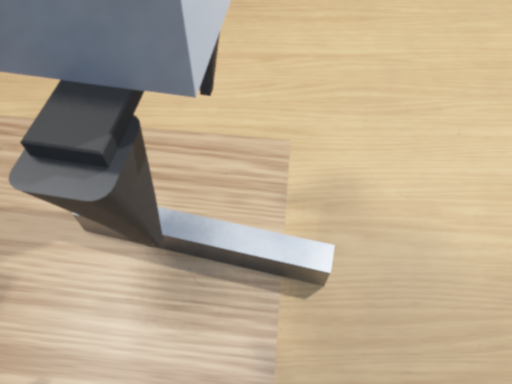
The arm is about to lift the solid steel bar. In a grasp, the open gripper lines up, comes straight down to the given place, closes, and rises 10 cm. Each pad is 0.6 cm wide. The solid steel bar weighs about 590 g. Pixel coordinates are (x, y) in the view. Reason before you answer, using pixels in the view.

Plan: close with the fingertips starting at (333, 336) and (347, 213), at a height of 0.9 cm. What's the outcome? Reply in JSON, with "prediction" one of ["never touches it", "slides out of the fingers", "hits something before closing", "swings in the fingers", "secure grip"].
Way in: clear.
Between the pads: nothing. They close 0.5 cm to the side of it.
Answer: {"prediction": "never touches it"}
